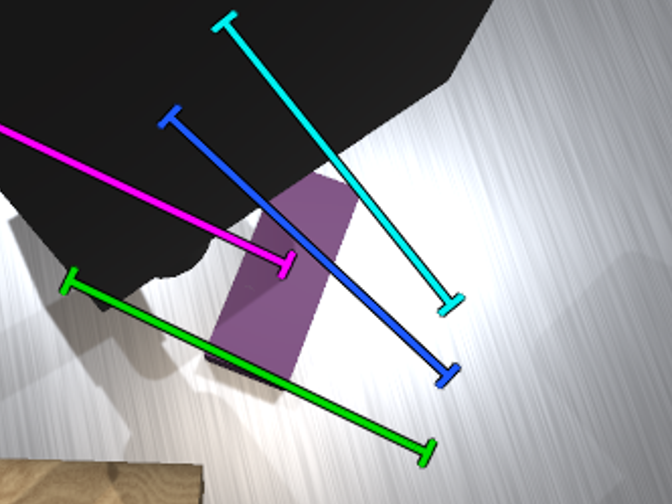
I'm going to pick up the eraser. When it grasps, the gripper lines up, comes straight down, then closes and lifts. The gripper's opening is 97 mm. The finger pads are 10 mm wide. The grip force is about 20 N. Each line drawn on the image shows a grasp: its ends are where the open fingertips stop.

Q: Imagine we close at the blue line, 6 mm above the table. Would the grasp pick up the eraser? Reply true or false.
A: true
